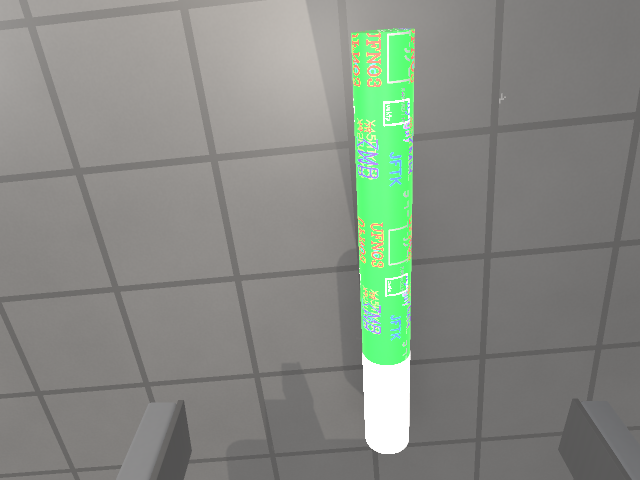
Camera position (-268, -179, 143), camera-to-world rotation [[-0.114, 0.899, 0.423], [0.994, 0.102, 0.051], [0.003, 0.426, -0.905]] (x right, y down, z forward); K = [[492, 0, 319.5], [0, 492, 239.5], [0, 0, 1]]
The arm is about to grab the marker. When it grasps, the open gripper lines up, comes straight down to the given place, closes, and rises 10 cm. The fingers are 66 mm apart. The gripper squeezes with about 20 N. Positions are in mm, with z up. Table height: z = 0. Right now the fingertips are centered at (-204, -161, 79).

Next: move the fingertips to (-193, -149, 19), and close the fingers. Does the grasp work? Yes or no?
No
